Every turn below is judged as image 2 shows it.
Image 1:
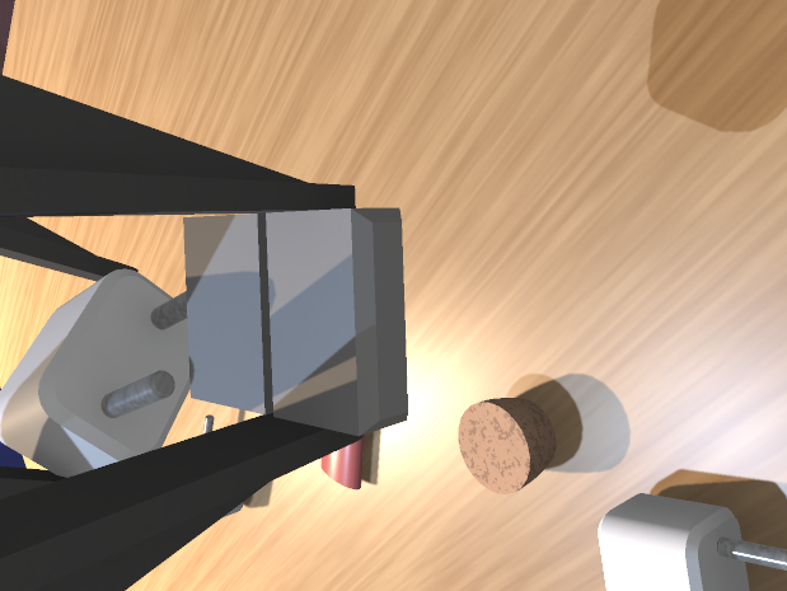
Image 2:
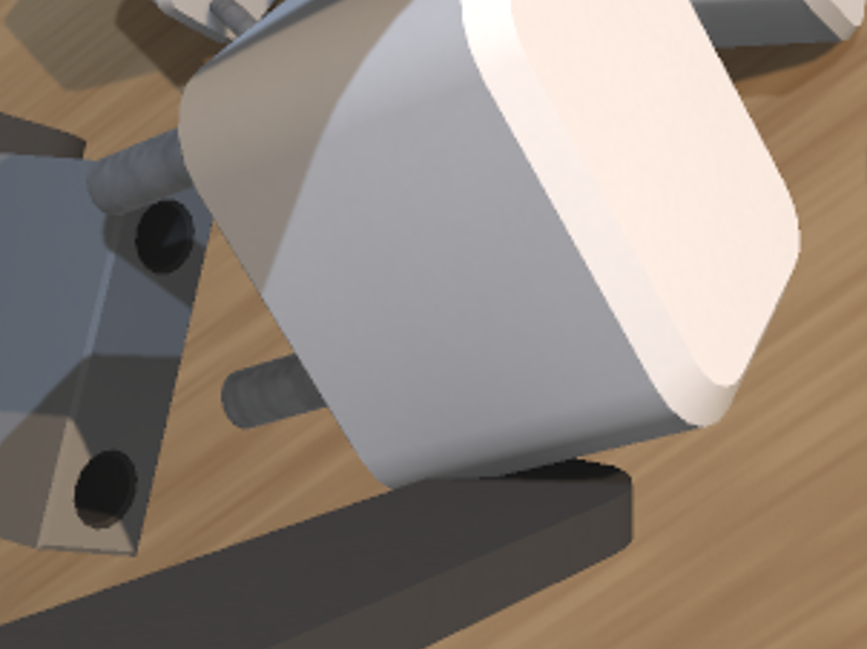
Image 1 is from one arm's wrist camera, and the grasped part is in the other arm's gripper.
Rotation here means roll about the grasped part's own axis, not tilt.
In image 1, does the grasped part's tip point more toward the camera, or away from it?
toward

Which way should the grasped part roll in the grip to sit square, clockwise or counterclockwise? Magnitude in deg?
clockwise, 23 deg

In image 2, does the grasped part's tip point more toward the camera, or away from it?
away

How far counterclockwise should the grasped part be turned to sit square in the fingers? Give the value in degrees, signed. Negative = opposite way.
-23
